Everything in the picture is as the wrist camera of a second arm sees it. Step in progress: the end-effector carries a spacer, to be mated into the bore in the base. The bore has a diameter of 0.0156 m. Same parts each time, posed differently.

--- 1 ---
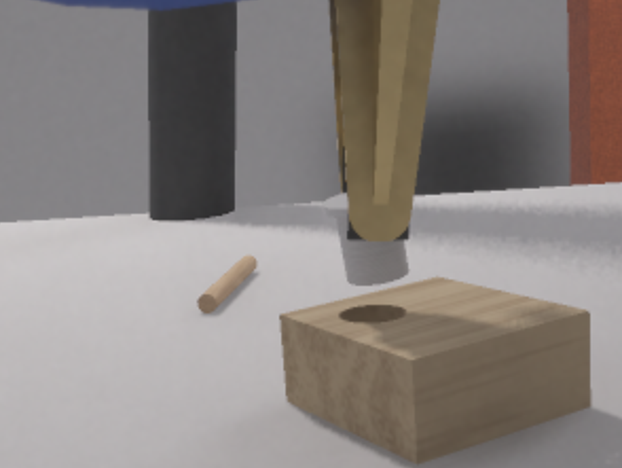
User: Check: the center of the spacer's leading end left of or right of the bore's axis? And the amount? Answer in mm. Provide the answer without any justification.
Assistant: 2 mm right
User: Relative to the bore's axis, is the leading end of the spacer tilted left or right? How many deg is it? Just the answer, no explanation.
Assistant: 6° right
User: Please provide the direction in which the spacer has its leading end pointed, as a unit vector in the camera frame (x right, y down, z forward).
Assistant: [0.21, 0.95, 0.24]
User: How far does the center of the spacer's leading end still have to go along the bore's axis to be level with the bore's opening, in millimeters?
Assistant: 9 mm

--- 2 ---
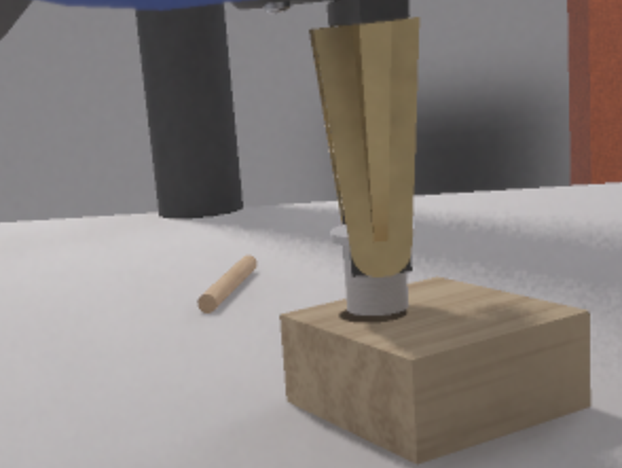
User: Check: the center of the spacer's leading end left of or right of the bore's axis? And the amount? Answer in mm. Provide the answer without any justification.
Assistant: 1 mm right
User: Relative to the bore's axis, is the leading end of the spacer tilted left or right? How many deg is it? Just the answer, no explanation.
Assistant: 0°
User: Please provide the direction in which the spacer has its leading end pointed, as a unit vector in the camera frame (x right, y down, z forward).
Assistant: [0.11, 0.97, 0.22]
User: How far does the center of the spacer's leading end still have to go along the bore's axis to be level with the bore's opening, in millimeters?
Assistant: 1 mm

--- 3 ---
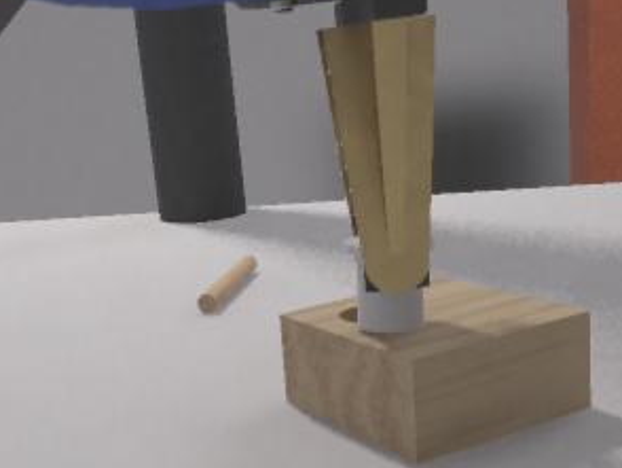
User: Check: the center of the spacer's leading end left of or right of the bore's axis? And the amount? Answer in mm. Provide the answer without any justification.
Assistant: 4 mm right
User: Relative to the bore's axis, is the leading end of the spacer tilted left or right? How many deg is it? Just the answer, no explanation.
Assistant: 2° left
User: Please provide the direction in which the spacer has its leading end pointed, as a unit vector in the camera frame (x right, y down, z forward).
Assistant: [0.06, 0.98, 0.18]
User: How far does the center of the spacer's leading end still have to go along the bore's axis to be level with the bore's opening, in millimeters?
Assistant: 1 mm

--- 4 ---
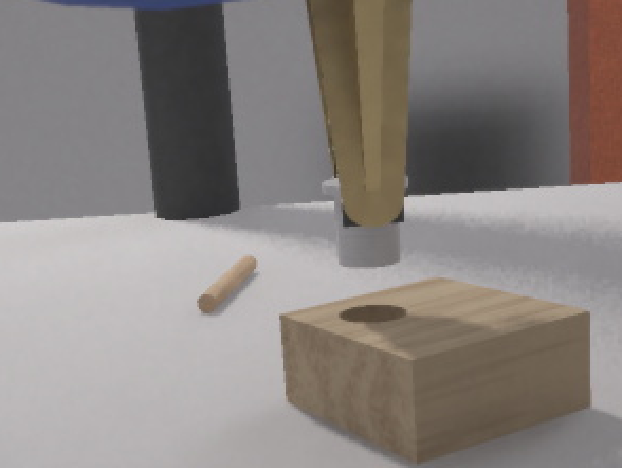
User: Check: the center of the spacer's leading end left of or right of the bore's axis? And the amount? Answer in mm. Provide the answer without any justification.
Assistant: 0 mm
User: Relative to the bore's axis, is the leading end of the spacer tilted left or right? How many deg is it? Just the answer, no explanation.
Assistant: 0°
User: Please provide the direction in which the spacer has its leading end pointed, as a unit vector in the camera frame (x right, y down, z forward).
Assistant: [0.10, 0.97, 0.21]
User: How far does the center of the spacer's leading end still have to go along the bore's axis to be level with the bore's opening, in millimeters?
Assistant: 12 mm

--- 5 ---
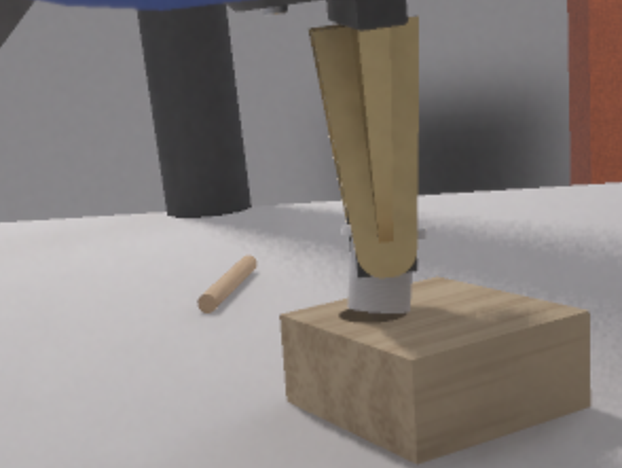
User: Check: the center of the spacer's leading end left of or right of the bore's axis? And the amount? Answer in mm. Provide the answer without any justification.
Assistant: 1 mm right
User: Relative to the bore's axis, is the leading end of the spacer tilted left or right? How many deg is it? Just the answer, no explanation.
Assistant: 7° left
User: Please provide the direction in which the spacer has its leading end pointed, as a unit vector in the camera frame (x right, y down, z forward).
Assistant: [-0.04, 0.99, 0.10]
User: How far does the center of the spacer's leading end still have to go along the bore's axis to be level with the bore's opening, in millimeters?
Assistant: 1 mm

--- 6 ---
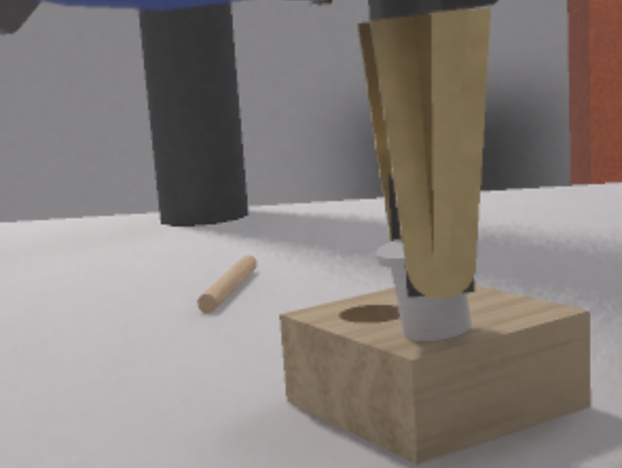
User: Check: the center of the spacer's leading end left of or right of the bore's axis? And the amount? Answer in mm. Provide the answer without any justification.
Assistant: 14 mm right
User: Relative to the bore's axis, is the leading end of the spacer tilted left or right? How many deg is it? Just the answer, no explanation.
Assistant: 7° right
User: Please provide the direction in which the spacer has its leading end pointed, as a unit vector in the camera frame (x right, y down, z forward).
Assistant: [0.23, 0.95, 0.22]
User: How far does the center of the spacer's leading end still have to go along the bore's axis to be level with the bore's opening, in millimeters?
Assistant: 1 mm

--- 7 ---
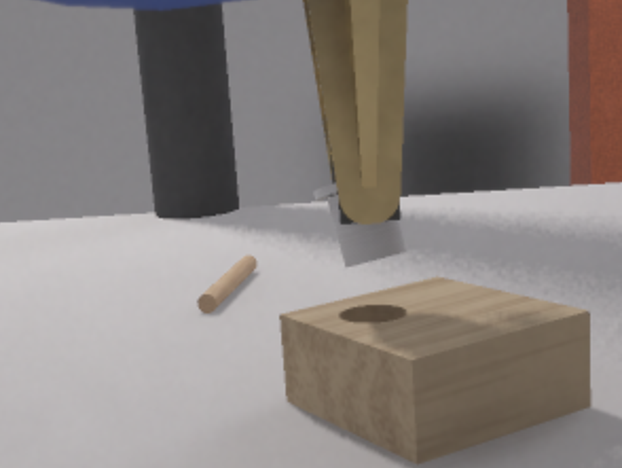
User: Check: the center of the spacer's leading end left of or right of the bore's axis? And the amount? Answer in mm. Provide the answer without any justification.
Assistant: 1 mm right
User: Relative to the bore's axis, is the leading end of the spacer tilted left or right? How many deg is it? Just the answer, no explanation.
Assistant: 11° right
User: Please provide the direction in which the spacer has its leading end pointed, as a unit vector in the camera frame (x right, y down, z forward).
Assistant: [0.26, 0.97, -0.03]
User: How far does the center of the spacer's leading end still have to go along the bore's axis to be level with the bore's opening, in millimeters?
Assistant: 13 mm
